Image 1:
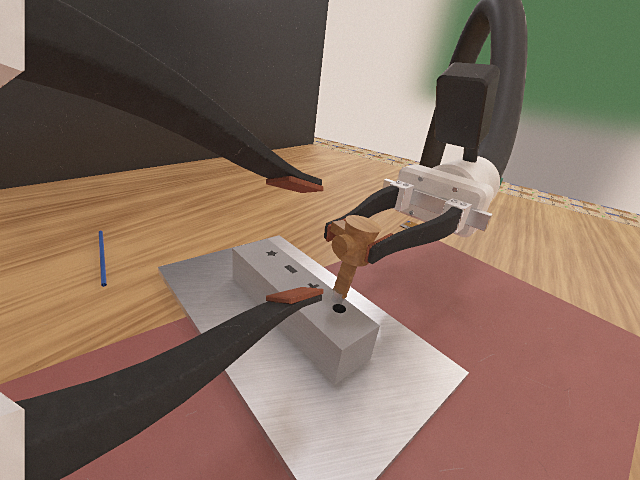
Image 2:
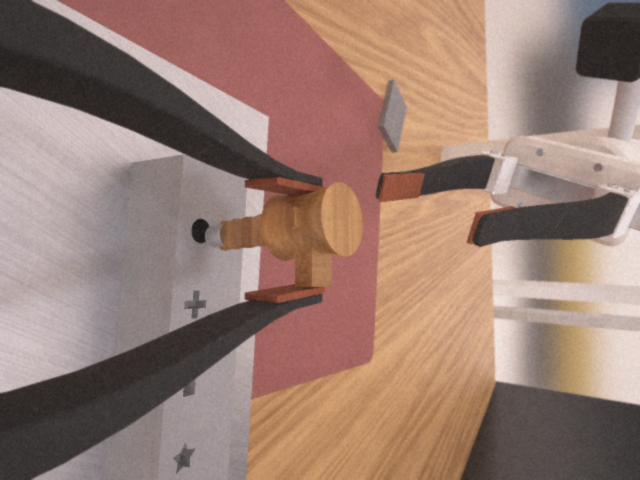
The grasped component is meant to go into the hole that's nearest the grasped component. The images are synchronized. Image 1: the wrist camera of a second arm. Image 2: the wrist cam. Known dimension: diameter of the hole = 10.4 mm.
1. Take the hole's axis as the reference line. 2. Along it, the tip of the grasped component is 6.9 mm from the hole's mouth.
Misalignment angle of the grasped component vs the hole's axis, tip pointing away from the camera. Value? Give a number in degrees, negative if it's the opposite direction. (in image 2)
5
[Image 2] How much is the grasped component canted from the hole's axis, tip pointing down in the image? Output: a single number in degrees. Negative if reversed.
5
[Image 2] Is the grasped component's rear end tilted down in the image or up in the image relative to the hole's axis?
Up
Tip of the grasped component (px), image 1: [337, 299]
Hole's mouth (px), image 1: [339, 308]
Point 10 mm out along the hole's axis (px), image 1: [341, 297]
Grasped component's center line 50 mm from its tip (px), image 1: [357, 241]
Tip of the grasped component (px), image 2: [214, 237]
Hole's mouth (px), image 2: [201, 231]
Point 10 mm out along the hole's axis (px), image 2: [218, 230]
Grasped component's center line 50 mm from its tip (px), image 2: [309, 223]
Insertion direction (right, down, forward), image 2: [-0.85, 0.00, 0.53]
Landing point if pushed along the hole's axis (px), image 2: [202, 237]
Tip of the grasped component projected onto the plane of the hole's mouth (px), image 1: [335, 307]
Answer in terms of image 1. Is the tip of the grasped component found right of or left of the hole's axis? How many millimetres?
Left, 2.6 mm
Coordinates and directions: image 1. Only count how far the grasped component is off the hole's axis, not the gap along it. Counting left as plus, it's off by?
2.6 mm
